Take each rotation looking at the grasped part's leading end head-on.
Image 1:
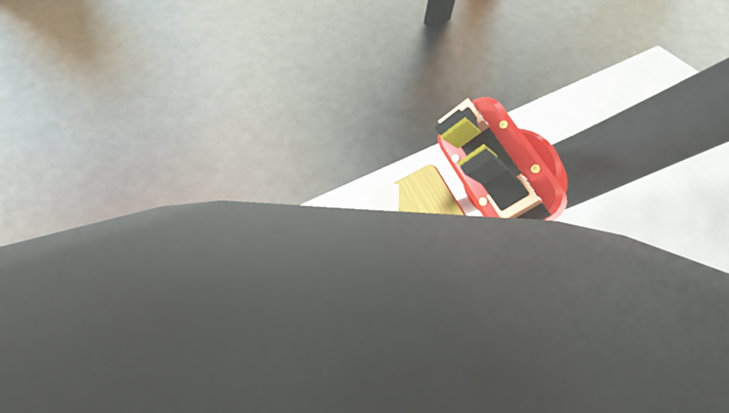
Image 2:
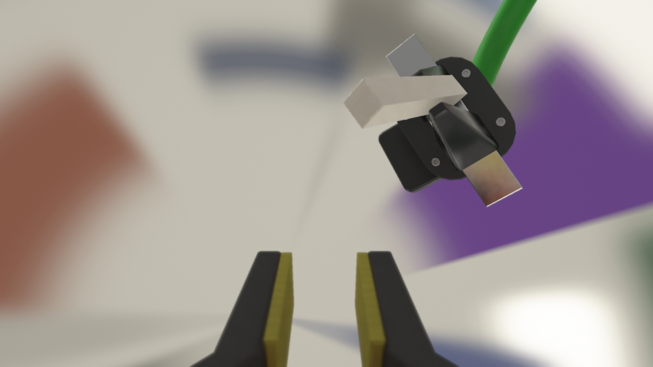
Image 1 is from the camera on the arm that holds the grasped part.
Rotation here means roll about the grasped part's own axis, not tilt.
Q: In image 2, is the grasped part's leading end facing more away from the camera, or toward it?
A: Toward
